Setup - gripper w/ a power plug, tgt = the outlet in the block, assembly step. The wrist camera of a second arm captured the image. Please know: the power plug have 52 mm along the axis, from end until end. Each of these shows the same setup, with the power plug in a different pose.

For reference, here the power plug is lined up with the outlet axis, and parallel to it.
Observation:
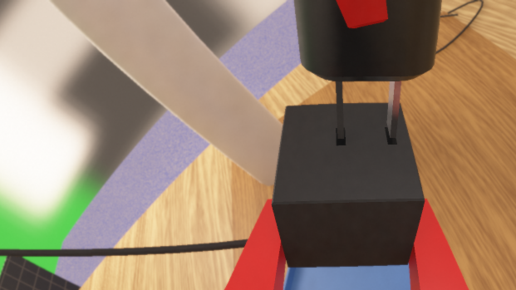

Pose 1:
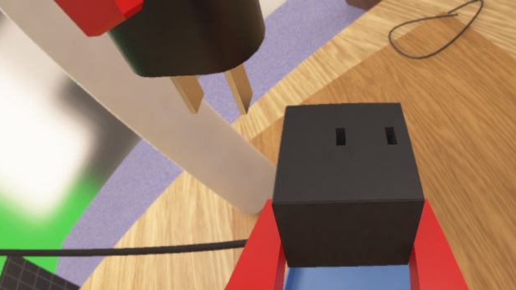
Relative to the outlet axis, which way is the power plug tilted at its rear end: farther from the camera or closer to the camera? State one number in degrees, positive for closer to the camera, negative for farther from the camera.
18
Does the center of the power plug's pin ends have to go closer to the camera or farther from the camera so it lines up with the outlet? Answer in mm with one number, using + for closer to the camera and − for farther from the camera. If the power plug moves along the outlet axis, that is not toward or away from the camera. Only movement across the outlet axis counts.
4
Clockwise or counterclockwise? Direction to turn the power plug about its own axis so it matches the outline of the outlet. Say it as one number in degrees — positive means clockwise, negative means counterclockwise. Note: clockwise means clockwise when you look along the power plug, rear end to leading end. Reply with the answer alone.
-8

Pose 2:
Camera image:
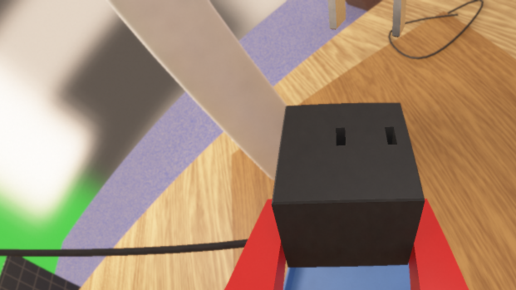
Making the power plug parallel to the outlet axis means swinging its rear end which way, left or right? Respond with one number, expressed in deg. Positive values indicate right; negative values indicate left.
0
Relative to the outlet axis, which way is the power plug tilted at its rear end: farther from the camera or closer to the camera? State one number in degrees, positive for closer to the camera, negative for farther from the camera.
0
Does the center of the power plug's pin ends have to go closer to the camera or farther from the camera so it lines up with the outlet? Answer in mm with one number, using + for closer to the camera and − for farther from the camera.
0
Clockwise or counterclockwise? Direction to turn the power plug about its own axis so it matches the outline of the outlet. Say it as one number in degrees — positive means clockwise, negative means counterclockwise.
-20

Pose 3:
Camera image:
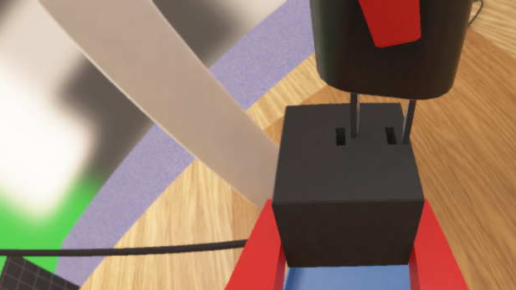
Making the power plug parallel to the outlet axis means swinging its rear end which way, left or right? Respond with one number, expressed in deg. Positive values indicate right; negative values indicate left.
-1
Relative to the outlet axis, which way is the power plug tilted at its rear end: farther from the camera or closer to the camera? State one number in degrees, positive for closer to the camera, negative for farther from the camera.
10
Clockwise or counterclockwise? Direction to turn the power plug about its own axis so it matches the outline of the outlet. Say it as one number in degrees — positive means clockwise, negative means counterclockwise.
-10

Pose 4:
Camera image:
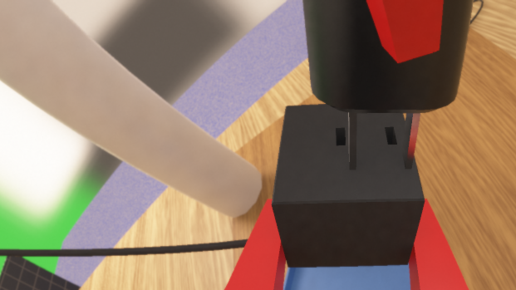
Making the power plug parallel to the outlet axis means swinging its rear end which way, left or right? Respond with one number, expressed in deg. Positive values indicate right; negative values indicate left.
0
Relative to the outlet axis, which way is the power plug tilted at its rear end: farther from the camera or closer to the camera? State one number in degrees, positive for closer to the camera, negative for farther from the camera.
0
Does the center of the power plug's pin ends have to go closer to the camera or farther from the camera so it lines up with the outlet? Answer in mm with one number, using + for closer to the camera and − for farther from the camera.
-9
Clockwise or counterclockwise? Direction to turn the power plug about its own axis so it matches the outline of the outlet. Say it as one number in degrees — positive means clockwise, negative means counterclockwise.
-1
